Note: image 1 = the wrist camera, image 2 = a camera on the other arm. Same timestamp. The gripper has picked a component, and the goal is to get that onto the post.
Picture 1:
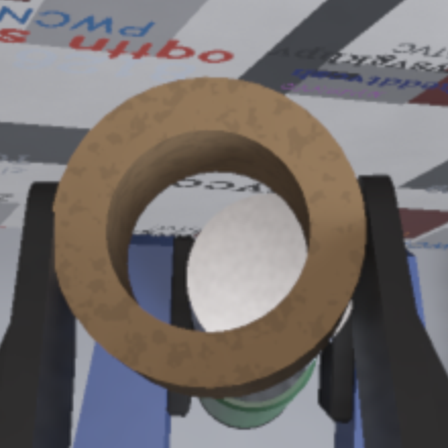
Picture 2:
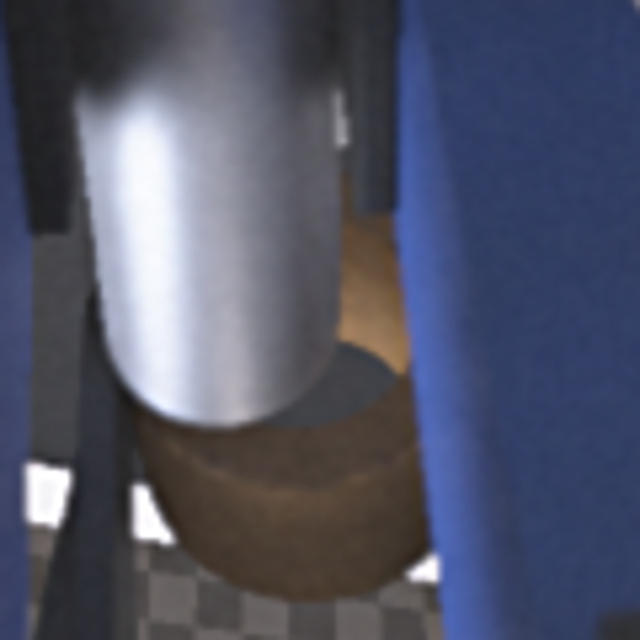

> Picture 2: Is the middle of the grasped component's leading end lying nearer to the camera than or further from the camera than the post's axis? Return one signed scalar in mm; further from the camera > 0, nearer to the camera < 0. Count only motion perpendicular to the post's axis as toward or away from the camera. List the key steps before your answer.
Leading end at (298, 317), post at (223, 317)
Gap along the axis ≈ 2.1 mm
Pushed straight on, it lands at (298, 299)
Its miss has a component of 14.2 px further from the camera
Scale that way ≈ 14.22 px/mm
Offset = 14.2 / 14.22 = 1.0 mm
So: 1.0

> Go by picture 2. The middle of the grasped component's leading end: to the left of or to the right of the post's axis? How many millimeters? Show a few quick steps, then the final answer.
Leading end at (298, 317), post at (223, 317)
Gap along the axis ≈ 2.1 mm
Pushed straight on, it lands at (298, 299)
Its miss has a component of 75.4 px to the right
Scale that way ≈ 16.2 px/mm
Offset = 75.4 / 16.2 = 4.7 mm
So: 4.7 mm right

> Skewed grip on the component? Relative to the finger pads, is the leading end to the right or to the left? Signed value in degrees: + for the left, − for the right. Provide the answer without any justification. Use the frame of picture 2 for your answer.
3

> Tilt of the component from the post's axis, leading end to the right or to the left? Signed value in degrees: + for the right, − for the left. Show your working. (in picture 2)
Leading end at (298, 317)
10 mm back along its center line: (308, 399)
If it were straight, that would be at (301, 400)
The difference has a component of 7.0 px to the right
At about 15.3 px/mm, that's 7.0 / 15.3 = 0.5 mm
Its rear end leans asin(0.5 / 10) = 3° that way, so its leading end points to the left
So: -3
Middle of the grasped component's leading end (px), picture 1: (217, 260)
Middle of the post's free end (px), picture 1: (272, 277)
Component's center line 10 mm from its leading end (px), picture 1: (211, 240)
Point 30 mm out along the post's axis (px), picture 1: (289, 212)
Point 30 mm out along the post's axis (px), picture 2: (239, 547)
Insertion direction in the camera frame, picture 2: [-0.03, -0.72, -0.70]
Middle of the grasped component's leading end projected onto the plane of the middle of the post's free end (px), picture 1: (217, 264)
